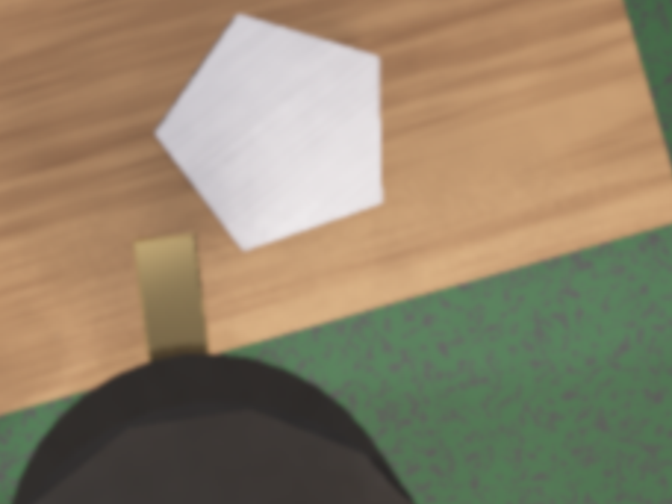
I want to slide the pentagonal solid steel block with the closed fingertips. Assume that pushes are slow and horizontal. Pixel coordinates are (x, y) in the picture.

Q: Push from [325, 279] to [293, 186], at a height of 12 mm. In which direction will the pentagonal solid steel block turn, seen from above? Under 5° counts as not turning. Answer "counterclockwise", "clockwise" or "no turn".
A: no turn
